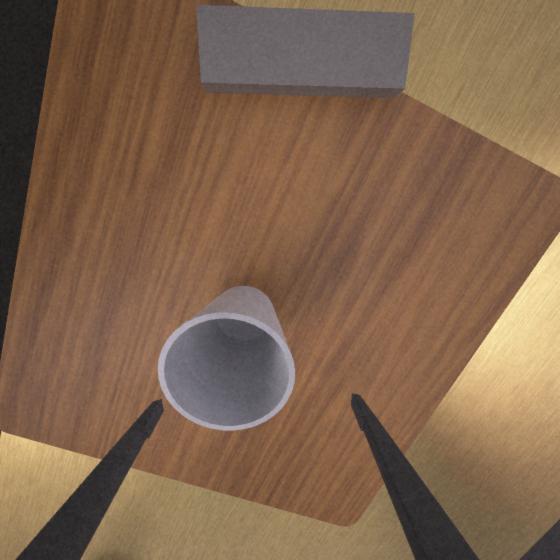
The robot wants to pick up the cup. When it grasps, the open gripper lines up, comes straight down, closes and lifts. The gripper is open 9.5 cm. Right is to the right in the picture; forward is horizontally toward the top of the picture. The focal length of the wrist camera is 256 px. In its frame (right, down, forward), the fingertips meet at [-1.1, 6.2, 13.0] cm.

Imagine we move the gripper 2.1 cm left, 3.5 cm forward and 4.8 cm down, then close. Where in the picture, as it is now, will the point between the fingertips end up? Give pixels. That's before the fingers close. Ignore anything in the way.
[229, 302]

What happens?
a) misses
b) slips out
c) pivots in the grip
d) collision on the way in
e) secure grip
b
